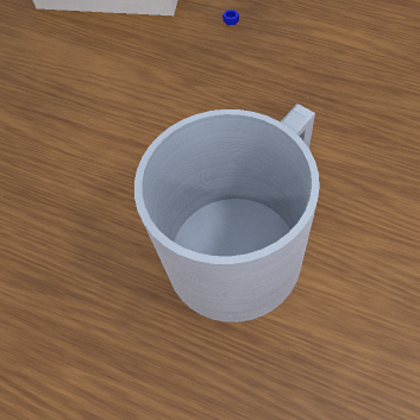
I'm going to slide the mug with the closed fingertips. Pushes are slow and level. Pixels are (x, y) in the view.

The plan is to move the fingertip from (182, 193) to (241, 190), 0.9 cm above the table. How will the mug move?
It slides, and turns clockwise by about 20° (seen from above).
